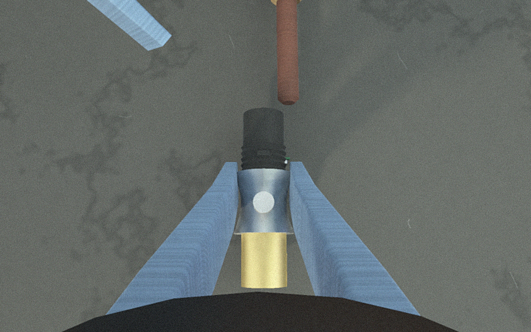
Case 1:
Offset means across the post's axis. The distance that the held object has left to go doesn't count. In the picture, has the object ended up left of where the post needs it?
Yes
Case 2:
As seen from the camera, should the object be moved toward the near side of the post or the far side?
far
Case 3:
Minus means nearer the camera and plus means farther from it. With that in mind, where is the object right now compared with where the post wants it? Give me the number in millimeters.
-1.9 mm
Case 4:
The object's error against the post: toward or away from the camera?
Toward
